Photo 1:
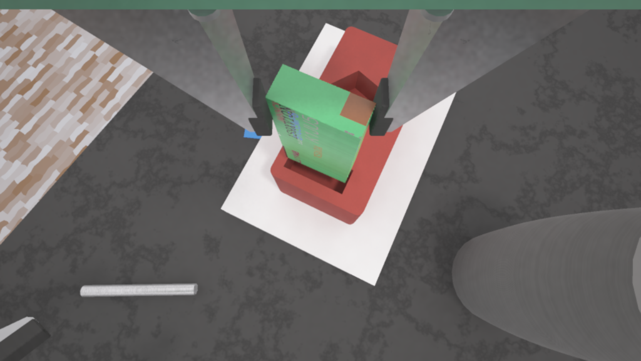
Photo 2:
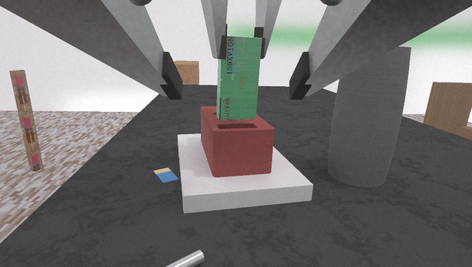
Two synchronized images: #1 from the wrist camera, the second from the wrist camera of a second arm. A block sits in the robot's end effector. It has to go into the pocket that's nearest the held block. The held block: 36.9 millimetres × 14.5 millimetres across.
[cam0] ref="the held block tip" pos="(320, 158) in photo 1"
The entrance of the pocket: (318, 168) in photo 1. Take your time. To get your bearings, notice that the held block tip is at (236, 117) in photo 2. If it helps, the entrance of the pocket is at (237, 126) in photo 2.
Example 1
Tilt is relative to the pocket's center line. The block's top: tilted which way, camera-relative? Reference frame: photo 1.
Toward the camera.
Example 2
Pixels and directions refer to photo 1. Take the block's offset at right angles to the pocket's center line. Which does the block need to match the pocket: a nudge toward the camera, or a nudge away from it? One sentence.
It needs a nudge toward the camera.
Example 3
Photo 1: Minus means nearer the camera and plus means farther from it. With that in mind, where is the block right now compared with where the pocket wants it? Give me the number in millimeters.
+4 mm
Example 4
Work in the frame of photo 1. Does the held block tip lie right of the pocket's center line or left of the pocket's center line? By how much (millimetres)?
Right, 1 mm
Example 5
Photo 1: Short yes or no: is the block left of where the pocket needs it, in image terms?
No
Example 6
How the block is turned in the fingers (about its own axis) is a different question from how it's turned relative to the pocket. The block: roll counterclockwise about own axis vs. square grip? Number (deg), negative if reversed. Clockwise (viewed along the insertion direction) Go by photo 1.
-25
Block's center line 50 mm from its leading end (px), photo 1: (320, 127)
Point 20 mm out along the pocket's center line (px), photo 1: (318, 158)
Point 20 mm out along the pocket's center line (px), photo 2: (237, 106)
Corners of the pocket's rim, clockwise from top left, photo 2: (216, 124), (253, 123), (258, 127), (219, 129)
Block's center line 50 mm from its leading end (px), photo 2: (238, 66)
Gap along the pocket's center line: 8 mm
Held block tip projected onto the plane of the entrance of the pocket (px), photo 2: (235, 125)
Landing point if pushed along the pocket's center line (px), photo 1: (320, 162)
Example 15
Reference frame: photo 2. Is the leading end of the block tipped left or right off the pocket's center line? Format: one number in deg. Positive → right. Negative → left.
-1
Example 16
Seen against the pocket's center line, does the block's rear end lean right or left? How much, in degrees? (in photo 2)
Right, 1 degree
